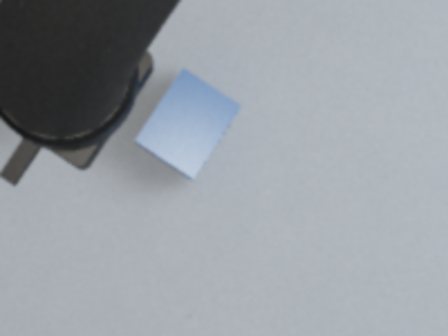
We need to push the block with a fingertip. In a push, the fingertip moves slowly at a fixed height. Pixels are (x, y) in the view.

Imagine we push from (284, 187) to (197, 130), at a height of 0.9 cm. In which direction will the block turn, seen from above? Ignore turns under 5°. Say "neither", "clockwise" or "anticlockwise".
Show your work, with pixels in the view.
In the view, it goes mostly left.
The center of mass is at (188, 124).
The push's line passes through the center of mass.
Pushing left, through the center of mass, slides it with almost no turn.
Answer: neither
